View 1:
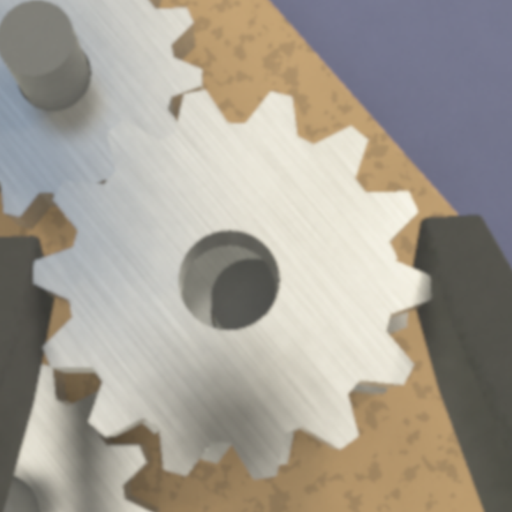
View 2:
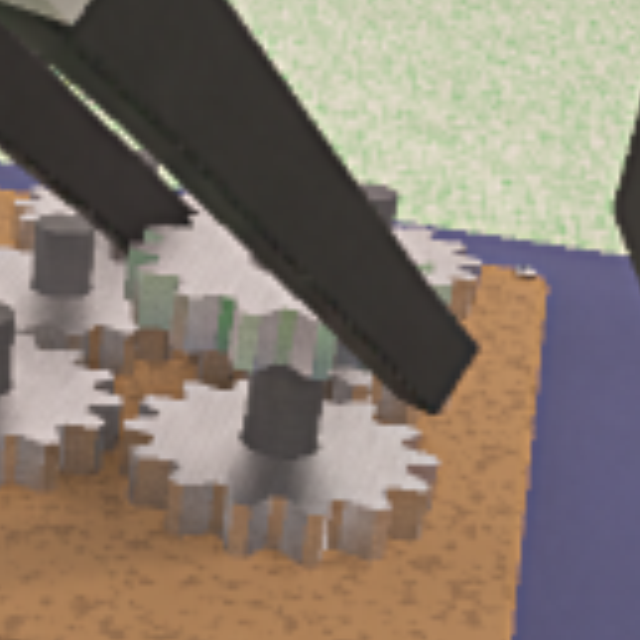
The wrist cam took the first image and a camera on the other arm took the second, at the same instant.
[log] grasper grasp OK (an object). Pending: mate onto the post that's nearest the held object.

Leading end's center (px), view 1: [229, 291]
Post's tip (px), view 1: [252, 299]
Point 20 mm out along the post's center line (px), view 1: [255, 274]
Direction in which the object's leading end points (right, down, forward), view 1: [0.06, 0.10, 0.99]
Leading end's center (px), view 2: [281, 315]
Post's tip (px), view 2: [289, 366]
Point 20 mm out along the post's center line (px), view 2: [305, 252]
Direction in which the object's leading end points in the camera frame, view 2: [-0.06, 0.92, 0.39]
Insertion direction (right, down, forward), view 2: [-0.05, 0.92, 0.39]
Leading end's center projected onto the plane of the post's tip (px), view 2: [275, 359]
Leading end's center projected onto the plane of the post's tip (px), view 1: [229, 300]
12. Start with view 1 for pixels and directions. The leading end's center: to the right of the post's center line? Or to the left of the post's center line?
Left
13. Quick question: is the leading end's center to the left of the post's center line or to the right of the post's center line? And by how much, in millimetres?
3.5 mm left
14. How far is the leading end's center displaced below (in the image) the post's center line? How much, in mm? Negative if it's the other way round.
0.1
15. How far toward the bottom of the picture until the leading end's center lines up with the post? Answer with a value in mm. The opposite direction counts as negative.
-0.1
